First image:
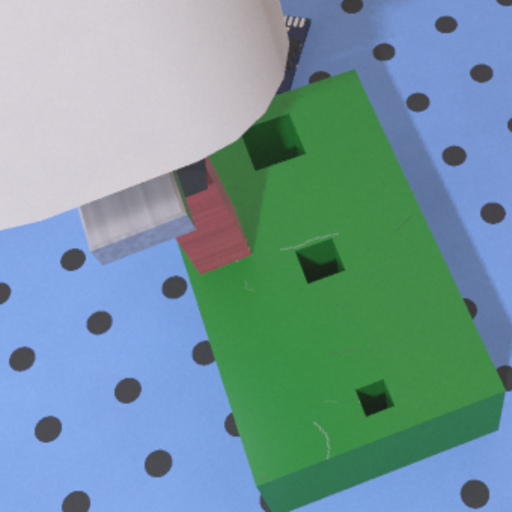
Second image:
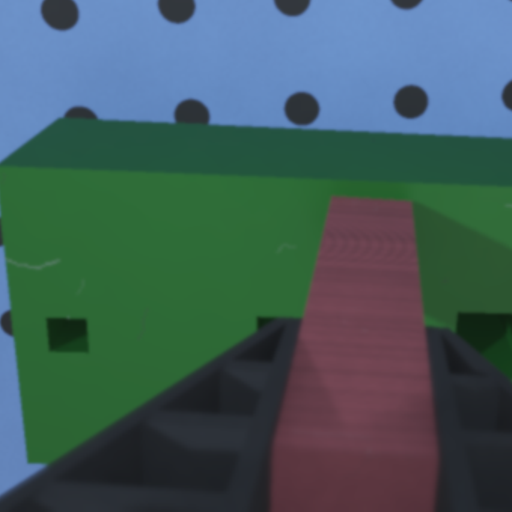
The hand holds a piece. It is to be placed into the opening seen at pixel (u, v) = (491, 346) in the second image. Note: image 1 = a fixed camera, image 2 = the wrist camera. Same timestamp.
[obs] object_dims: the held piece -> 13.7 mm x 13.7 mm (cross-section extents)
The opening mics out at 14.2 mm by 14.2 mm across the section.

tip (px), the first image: [218, 241]
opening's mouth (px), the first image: [272, 141]
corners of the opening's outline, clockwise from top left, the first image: [239, 130], [289, 113], [306, 153], [255, 171]
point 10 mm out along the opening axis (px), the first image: [266, 119]
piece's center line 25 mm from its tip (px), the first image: [192, 198]
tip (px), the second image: [369, 235]
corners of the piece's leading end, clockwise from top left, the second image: [331, 195], [411, 201], [405, 274], [328, 269]
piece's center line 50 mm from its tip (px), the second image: [358, 404]
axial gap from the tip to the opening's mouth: 1.1 mm
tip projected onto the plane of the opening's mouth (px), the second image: [368, 233]
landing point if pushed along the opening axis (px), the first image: [218, 243]

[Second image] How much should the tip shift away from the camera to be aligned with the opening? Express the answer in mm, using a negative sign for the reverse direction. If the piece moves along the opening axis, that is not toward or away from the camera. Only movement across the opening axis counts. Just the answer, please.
28.6

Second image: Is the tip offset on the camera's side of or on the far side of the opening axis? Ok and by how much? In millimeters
camera's side, 28.6 mm

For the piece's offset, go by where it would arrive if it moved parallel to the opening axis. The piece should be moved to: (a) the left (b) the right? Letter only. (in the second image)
b

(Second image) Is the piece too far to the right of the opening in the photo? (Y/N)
N

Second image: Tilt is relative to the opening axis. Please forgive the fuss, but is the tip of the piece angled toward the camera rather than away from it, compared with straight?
No

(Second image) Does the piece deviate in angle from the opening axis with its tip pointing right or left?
right

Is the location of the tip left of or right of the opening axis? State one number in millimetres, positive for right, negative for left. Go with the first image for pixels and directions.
-21.3

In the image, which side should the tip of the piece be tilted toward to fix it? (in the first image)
Left

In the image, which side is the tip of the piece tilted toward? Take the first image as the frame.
Right
